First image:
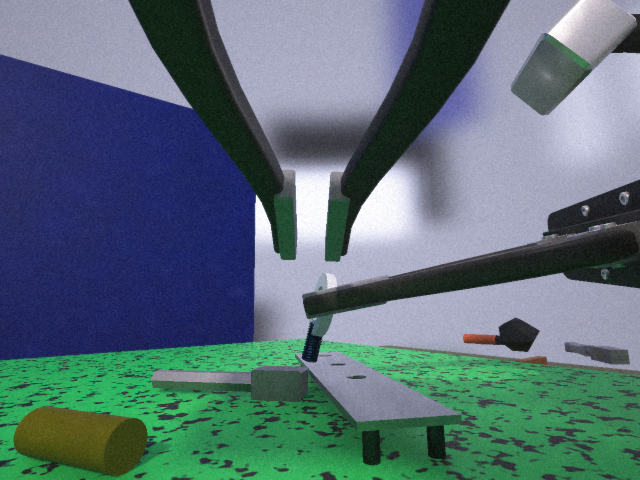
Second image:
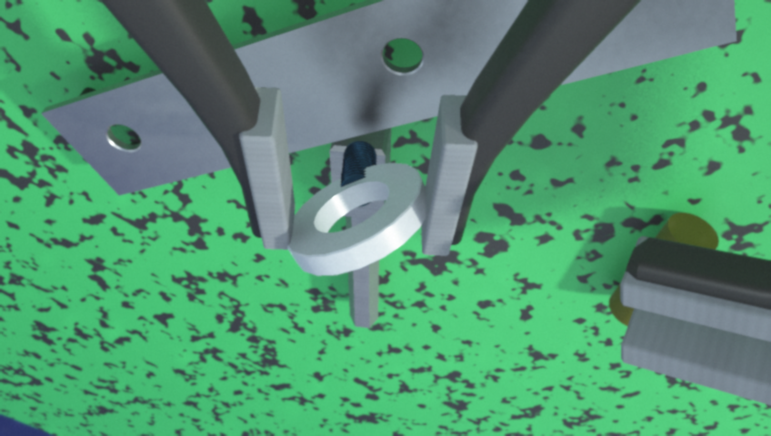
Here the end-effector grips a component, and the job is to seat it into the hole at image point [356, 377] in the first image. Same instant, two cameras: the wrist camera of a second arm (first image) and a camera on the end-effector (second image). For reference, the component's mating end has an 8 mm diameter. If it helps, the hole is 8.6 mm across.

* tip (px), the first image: (309, 359)
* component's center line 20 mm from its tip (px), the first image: (318, 319)
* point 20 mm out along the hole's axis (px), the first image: (354, 330)
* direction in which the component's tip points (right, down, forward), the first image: [-0.23, 0.97, 0.01]
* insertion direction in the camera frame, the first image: [0.02, 0.98, -0.18]
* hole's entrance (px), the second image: (402, 57)
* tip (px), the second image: (360, 155)
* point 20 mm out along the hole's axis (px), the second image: (391, 116)
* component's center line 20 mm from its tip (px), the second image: (357, 197)
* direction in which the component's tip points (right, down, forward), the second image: [0.01, -0.52, 0.86]
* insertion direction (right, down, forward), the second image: [0.13, -0.73, 0.67]
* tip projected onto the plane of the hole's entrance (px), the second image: (363, 138)
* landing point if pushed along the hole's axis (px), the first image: (309, 372)
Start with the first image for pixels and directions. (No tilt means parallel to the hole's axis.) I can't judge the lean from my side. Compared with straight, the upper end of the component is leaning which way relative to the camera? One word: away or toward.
toward
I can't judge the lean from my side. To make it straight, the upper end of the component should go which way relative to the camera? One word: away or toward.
away
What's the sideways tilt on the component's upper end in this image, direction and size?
Right, 15°
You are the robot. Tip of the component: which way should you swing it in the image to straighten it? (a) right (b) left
a
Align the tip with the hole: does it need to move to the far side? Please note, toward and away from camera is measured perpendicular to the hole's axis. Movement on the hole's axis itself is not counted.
no
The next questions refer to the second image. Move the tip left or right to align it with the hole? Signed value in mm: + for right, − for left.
+5.0
